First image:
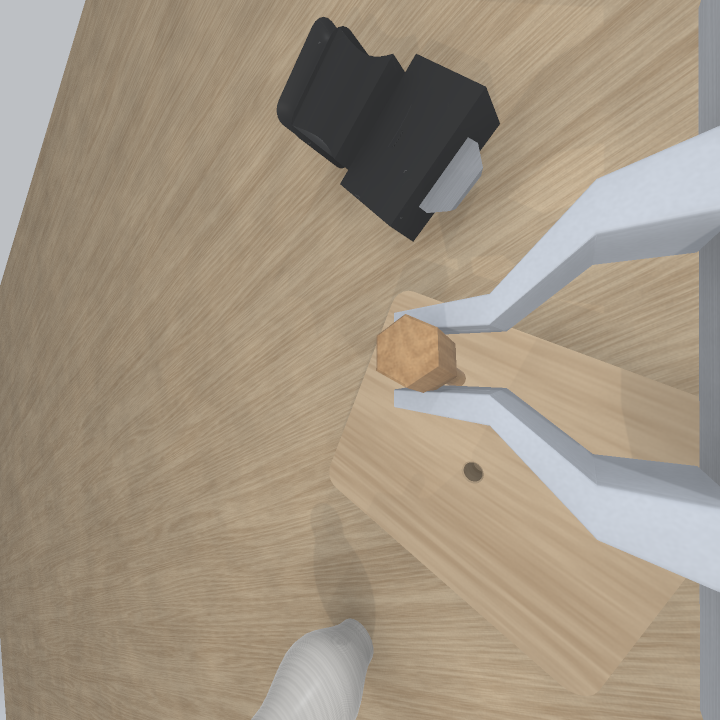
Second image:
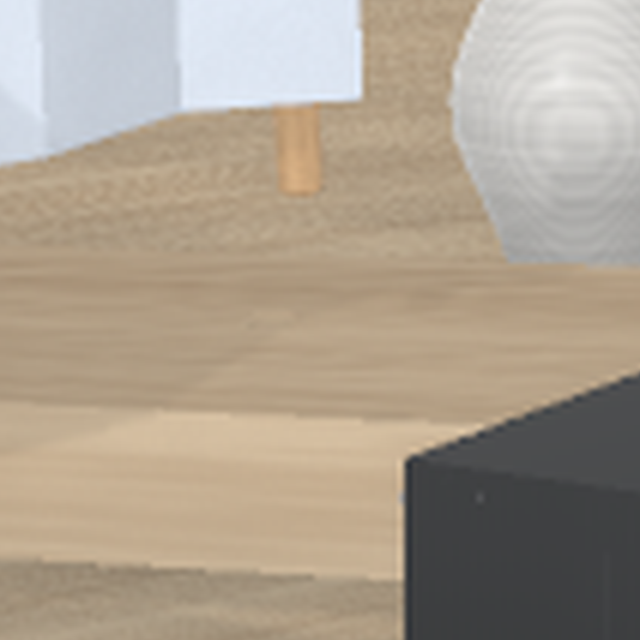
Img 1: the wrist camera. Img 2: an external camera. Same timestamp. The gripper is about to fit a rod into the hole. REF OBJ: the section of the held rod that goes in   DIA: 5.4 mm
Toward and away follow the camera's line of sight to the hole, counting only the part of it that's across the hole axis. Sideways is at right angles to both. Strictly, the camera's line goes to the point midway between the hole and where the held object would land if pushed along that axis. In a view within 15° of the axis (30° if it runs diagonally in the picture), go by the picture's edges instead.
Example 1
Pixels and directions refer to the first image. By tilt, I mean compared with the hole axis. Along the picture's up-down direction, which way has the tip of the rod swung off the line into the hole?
Downward

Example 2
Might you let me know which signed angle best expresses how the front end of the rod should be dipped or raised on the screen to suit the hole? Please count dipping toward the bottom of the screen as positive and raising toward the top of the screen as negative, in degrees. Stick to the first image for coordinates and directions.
-6.2°

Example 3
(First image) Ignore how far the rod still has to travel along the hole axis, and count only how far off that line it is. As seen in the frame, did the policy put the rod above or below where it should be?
Above

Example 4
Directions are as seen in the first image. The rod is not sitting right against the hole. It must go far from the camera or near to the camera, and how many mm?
Far from the camera, by 21.1 mm.

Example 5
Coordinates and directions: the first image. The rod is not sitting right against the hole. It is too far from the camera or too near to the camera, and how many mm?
Too near to the camera, by 21.1 mm.

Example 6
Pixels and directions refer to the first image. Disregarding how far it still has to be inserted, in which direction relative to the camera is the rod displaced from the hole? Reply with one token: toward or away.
toward

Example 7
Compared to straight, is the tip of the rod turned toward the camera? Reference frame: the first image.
No

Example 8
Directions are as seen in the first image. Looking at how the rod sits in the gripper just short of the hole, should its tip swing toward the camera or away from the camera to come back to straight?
Its tip should swing 10.1° toward the camera.

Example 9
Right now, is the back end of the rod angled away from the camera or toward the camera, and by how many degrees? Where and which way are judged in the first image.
Toward the camera, 10.1 degrees
